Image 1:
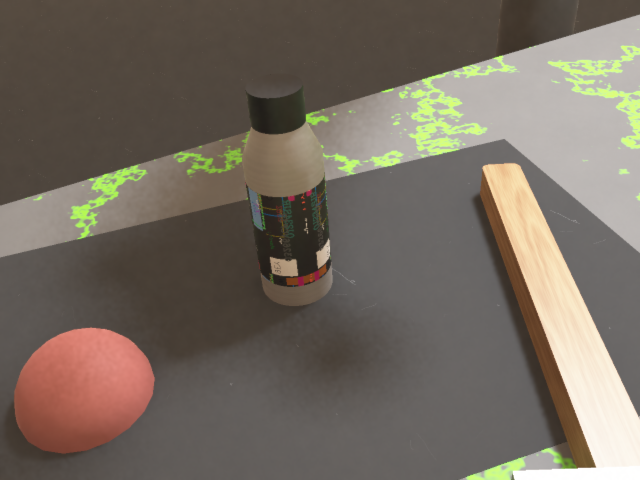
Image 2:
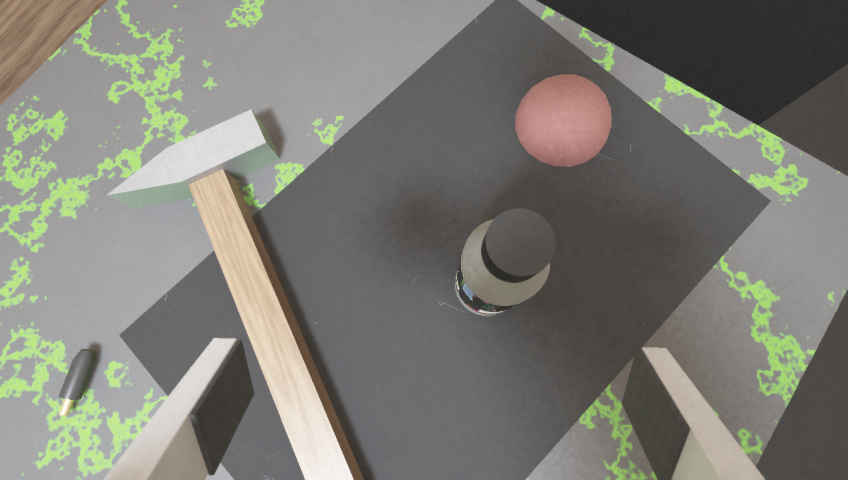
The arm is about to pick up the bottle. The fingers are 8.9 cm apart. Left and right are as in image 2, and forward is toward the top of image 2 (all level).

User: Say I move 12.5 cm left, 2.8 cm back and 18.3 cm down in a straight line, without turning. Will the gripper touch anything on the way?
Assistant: Yes
